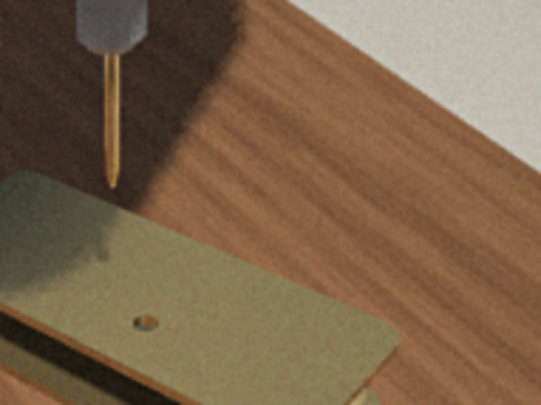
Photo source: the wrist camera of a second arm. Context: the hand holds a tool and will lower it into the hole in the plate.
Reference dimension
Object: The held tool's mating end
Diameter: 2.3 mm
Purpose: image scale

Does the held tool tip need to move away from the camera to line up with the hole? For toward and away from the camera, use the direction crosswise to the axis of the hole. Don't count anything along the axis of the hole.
no

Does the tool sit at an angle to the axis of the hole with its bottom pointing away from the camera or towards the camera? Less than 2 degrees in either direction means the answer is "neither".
towards

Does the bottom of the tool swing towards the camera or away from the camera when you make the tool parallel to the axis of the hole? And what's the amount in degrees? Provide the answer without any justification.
away, 5.7 degrees

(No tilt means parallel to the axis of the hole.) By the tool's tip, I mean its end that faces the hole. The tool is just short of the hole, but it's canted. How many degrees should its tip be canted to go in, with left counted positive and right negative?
+2.2°

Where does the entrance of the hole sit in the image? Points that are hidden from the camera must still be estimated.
(145, 323)

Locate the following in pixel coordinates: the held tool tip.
(112, 188)

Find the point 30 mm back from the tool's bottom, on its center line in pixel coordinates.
(111, 16)

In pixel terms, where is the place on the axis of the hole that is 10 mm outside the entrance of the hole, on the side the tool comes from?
(148, 283)

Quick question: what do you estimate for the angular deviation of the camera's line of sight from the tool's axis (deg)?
60.4 degrees
